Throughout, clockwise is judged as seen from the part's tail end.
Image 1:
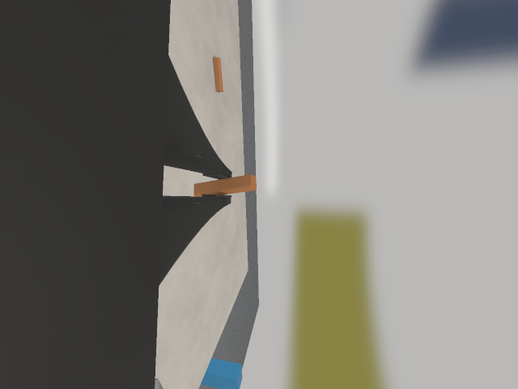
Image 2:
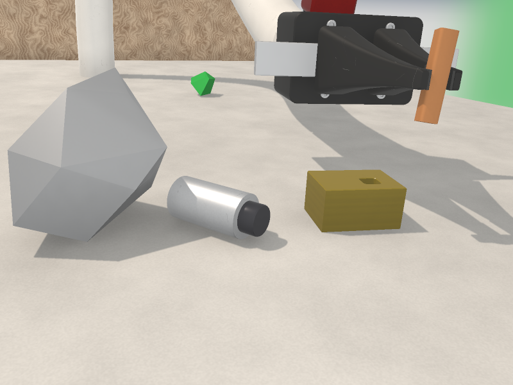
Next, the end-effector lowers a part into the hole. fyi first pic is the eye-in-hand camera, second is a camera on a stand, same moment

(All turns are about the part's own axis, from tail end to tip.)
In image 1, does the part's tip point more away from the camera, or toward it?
Away
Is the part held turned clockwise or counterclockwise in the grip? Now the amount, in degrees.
Clockwise, 10 degrees
